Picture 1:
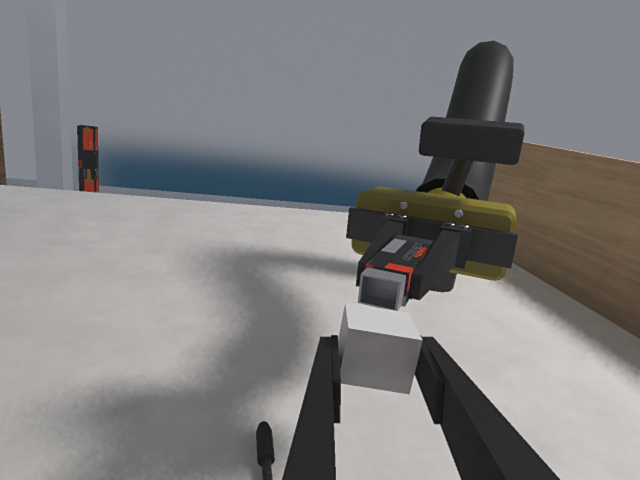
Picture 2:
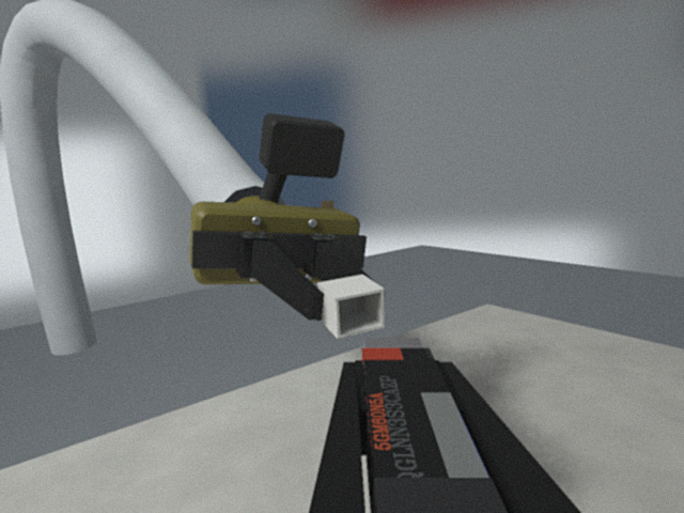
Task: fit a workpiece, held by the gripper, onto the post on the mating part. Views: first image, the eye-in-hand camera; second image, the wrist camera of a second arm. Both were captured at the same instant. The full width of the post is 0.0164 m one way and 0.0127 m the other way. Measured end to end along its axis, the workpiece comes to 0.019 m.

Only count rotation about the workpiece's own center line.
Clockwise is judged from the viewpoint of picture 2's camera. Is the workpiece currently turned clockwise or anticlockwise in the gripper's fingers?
anticlockwise
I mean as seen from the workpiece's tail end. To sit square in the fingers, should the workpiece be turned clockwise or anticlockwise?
anticlockwise
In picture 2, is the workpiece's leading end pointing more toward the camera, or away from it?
toward
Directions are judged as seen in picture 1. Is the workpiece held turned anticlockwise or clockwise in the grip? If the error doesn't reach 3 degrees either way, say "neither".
clockwise
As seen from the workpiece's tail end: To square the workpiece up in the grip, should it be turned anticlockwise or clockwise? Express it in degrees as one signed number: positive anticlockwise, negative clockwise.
10
